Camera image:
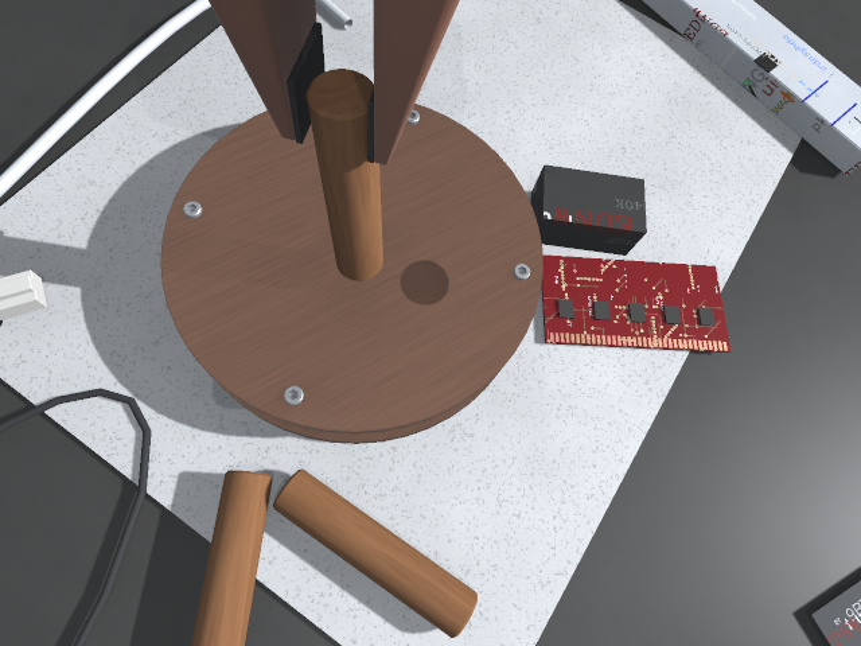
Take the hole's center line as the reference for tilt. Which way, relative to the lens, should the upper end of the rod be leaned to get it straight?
Toward the lens

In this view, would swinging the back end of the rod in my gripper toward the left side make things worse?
Yes

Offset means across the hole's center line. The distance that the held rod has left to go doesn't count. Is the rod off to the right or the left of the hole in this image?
The left

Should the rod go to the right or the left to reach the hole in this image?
The right

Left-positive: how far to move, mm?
-21.4 mm
